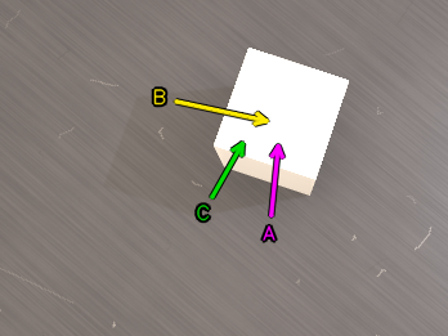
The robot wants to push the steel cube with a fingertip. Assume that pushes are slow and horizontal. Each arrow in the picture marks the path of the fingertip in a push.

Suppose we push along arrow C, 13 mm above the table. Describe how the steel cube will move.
It slides, and turns clockwise by about 20° (seen from above).

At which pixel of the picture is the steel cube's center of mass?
(281, 127)

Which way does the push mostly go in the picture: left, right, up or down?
up

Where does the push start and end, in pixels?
From (212, 197) to (242, 143)
